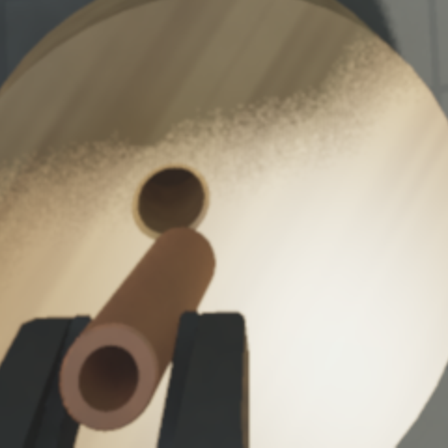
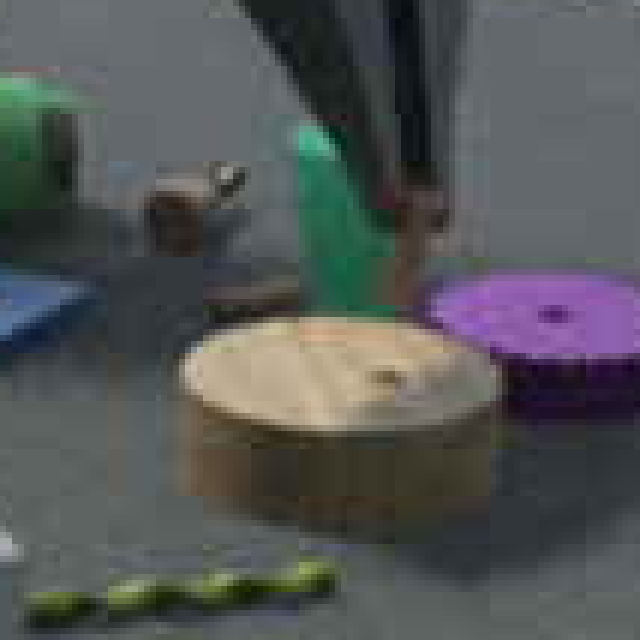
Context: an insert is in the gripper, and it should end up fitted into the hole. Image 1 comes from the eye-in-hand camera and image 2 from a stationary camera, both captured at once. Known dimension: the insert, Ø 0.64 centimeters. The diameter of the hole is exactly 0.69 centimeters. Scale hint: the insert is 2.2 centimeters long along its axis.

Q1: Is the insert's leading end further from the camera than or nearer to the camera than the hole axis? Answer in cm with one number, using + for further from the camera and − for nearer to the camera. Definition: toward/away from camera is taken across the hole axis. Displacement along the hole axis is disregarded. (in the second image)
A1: -0.05

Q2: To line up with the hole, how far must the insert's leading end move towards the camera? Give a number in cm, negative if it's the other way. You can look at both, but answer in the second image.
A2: -0.05

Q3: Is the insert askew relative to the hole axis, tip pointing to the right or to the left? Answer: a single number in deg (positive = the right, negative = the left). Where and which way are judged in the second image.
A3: -14

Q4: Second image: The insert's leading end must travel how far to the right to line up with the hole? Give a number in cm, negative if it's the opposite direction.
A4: 0.06

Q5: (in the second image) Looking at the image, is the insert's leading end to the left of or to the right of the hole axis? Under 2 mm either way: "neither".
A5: neither

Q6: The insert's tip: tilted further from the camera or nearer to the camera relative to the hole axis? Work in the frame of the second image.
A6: nearer

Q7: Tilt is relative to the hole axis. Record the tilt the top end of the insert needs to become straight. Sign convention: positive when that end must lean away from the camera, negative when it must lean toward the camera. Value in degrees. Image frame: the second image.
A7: -4°
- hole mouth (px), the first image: (171,202)
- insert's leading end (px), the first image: (180,265)
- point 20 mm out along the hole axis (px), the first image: (172,296)
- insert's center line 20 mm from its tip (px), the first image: (117,363)
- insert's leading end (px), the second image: (390,303)
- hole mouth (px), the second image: (390,376)
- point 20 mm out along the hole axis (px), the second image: (395,273)
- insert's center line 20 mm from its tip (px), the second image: (423,200)
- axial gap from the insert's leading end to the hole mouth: 1.43 cm
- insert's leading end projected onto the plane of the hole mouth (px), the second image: (386,377)
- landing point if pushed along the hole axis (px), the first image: (178,202)

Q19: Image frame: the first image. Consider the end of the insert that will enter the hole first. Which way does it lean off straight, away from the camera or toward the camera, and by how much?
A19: Away from the camera, 8°

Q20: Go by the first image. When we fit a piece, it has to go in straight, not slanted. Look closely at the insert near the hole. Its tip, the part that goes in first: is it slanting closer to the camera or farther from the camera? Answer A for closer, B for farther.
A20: B
